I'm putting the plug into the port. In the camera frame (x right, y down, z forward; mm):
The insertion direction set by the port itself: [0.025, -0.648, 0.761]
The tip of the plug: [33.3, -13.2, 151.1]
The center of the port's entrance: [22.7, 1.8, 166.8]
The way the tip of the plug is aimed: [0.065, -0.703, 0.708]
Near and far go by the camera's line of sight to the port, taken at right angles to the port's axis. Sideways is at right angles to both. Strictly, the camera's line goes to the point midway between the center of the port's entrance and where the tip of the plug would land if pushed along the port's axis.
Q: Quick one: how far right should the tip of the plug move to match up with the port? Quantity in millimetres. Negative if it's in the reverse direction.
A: -15.5
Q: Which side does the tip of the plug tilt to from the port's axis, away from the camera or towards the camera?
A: towards
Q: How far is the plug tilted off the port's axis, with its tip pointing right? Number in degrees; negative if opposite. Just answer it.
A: 3.3
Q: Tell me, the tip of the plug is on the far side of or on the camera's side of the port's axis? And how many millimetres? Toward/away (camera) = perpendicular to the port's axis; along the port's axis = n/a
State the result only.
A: camera's side, 18.4 mm
